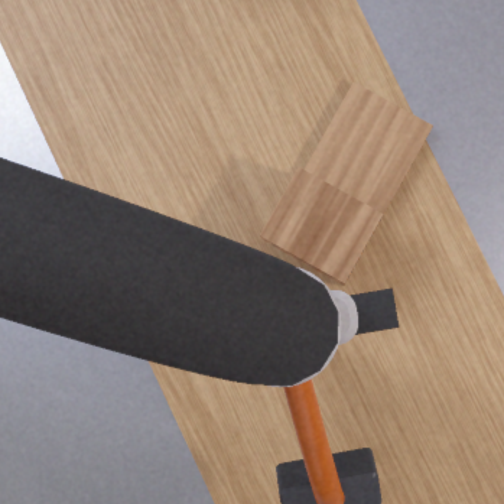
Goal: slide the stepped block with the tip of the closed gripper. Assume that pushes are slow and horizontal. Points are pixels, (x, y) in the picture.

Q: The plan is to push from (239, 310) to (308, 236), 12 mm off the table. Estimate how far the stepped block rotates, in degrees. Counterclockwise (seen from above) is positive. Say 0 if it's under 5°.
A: 0
